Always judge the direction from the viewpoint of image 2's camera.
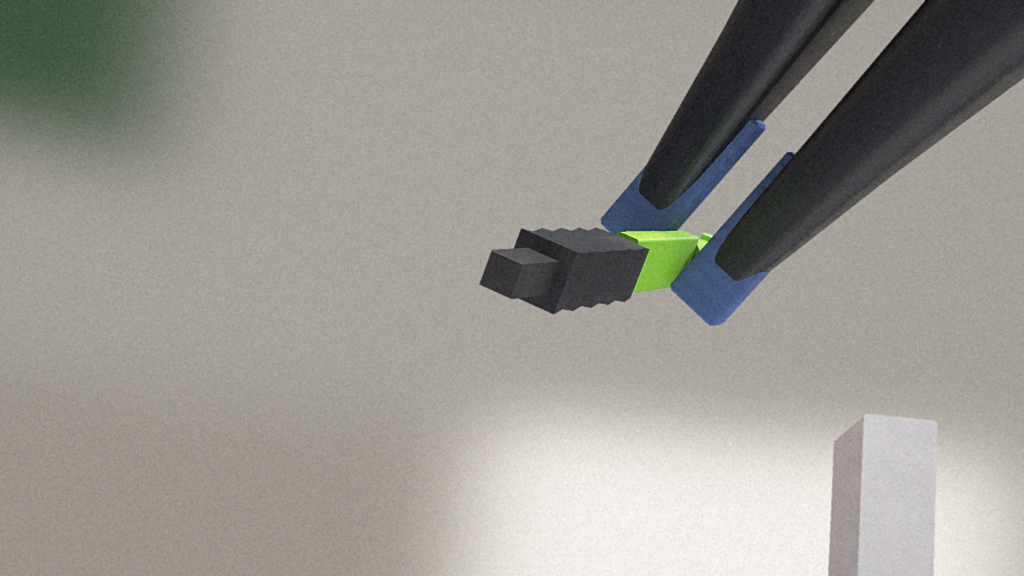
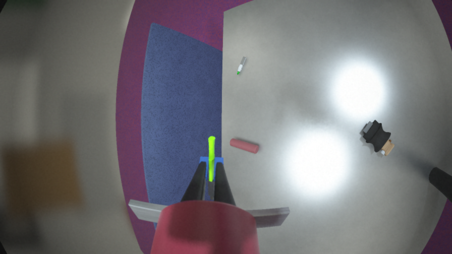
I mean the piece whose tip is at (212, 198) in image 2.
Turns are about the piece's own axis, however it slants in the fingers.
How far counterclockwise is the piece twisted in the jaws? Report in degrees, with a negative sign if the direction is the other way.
-20

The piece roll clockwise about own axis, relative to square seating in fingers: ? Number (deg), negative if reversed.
20

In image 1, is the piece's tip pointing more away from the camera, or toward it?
Toward

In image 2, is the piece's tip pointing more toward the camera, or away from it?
Away
